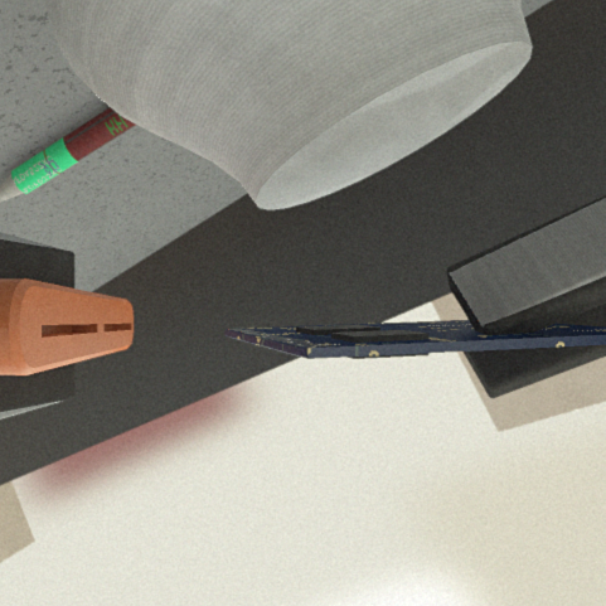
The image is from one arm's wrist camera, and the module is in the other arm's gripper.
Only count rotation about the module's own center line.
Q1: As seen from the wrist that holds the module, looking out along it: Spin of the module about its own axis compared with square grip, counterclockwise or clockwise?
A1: counterclockwise
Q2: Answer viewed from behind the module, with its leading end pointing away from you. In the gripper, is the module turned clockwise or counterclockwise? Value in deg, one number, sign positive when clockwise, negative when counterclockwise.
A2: -32
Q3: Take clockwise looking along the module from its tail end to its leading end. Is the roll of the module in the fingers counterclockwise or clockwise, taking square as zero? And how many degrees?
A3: counterclockwise, 32°
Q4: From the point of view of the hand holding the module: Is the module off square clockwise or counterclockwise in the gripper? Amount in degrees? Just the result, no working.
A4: counterclockwise, 32°
